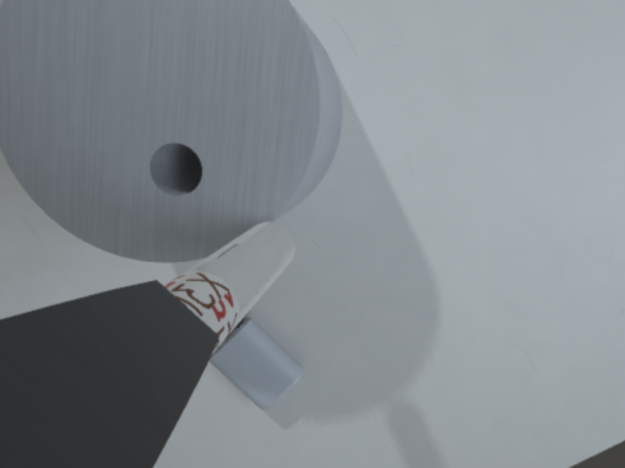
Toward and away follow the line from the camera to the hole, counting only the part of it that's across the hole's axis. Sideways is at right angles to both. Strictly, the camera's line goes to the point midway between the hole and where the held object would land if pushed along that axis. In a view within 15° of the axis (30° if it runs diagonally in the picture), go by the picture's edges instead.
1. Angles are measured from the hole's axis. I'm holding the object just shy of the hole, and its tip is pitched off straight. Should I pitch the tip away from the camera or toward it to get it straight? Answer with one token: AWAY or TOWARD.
AWAY

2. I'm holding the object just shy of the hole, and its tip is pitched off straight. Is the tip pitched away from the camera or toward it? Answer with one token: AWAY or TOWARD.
TOWARD

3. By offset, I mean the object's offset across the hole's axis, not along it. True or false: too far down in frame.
True

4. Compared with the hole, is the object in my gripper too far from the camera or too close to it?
It's too close to the camera.
